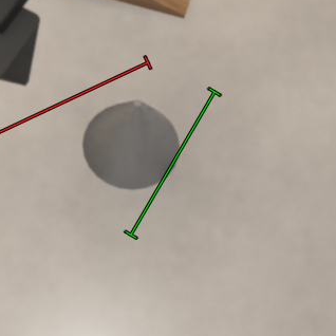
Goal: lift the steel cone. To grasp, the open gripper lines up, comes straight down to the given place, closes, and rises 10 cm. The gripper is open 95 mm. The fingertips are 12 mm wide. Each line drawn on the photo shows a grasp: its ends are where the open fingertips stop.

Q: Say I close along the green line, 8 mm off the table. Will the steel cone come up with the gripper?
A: No.
